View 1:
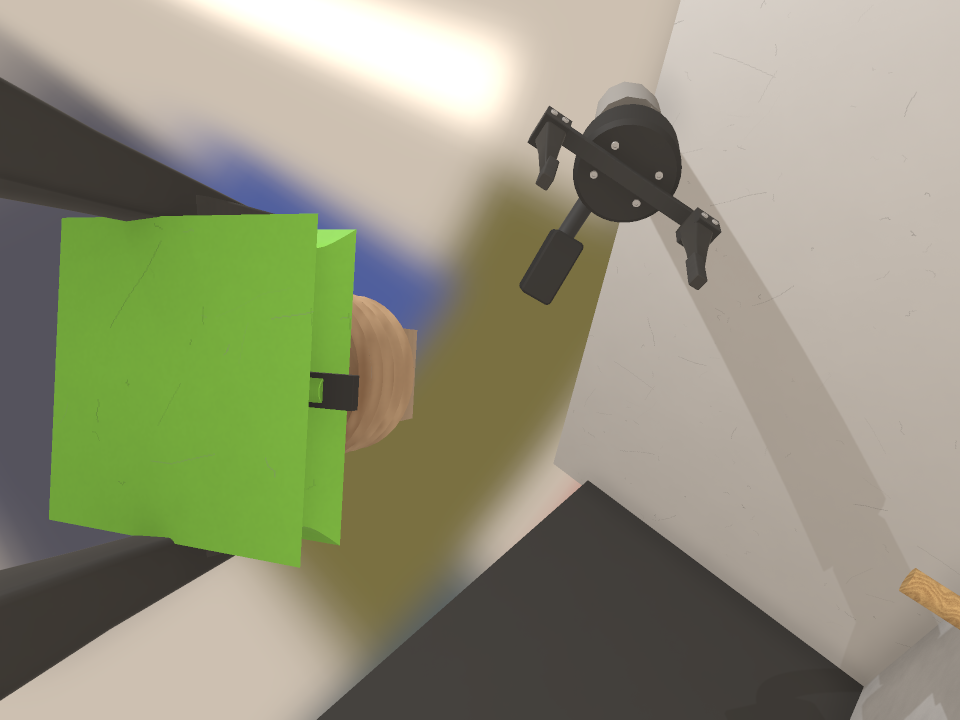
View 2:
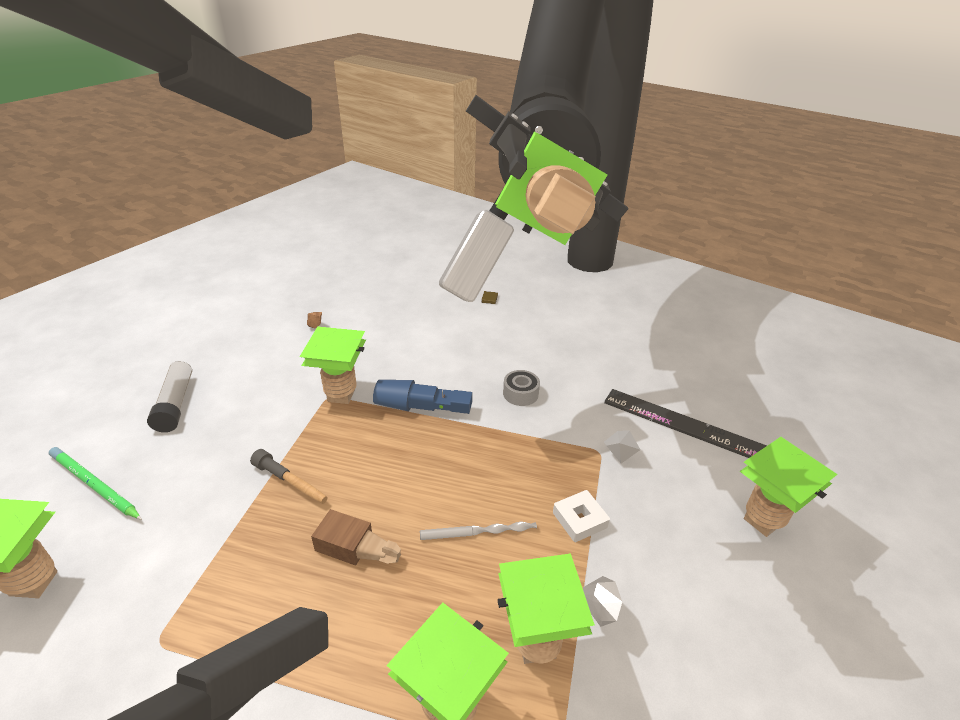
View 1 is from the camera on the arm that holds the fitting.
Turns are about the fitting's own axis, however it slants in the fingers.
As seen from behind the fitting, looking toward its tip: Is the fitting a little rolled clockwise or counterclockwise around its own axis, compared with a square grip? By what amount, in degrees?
clockwise, 5 degrees
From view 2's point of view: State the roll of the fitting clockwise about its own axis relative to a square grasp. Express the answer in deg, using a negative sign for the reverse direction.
-5
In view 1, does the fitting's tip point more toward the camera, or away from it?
away
